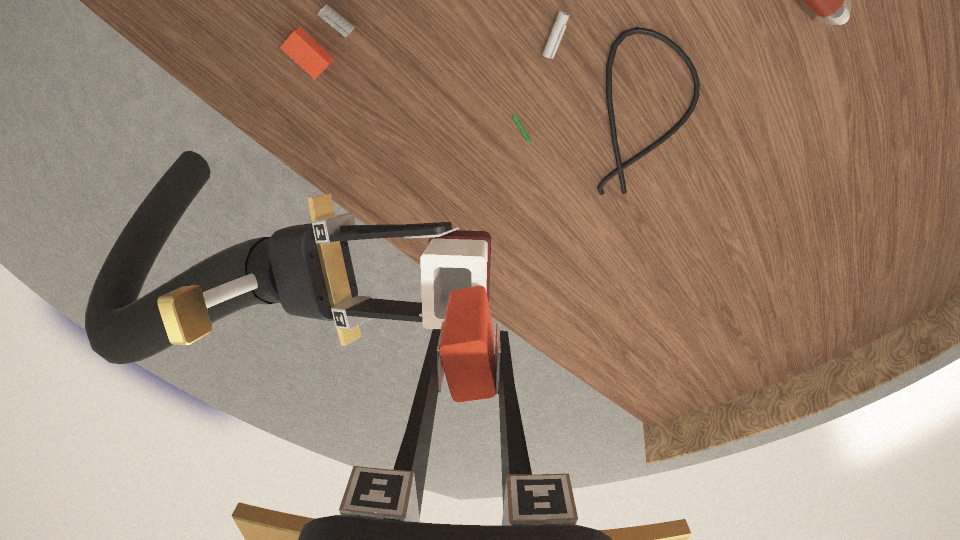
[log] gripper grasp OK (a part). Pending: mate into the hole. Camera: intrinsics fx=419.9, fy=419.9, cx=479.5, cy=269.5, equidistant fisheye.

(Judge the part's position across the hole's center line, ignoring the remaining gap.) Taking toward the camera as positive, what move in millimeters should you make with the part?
6 mm
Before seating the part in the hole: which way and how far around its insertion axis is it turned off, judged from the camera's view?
counterclockwise 12°
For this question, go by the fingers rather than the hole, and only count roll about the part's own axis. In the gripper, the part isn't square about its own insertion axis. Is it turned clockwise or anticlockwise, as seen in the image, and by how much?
anticlockwise, 12°
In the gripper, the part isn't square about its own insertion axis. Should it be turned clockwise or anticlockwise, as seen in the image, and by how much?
clockwise, 12°
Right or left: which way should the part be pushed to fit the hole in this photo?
It should be pushed to the left.
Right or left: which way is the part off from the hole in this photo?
It's off to the right.
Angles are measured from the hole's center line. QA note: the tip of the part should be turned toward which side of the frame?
Right
